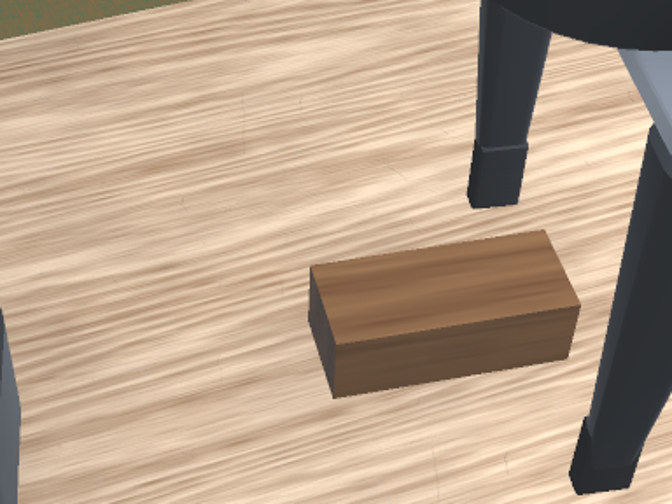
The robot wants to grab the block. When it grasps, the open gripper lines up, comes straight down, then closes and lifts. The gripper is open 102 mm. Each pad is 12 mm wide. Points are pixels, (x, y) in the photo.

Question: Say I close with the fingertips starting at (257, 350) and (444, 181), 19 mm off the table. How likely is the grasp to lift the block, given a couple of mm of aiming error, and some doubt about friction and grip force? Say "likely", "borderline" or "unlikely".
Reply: unlikely
